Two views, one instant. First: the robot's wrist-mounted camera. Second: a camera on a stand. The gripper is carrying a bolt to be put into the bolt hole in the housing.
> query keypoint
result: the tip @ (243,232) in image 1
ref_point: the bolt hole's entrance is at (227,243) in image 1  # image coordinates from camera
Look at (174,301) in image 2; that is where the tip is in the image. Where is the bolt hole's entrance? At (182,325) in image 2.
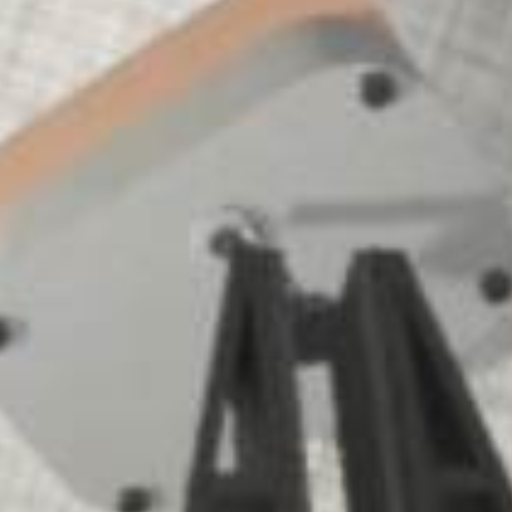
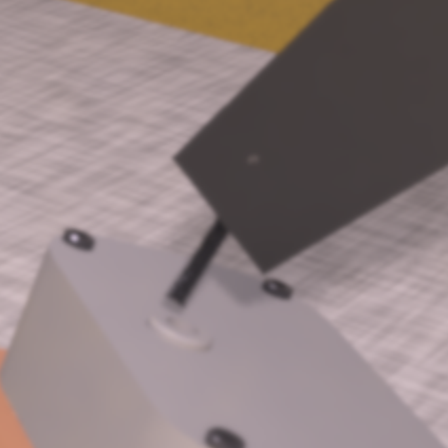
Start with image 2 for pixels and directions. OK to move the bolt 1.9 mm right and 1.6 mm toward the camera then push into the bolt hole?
No. Swing the bolt's tail end 10° left and 14° toward the camera, pivoting on its tip. Then make that move, and push it straight in.
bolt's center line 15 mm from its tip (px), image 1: (299,313)
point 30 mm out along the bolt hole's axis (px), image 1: (266,386)
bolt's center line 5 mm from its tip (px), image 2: (198,264)
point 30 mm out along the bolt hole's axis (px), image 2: (286,81)
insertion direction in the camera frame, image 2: [-0.34, 0.87, 0.36]
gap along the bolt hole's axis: 1.8 mm
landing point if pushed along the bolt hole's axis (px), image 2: (168,315)
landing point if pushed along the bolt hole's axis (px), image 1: (241,225)
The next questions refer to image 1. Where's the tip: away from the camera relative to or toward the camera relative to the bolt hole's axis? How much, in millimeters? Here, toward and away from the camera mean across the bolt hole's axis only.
toward, 1.6 mm
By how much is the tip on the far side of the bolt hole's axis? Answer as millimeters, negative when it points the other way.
-1.6
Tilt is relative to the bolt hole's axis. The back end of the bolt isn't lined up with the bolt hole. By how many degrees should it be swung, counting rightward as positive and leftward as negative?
-12°
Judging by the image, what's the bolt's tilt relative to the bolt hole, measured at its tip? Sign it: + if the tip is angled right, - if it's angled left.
-12°
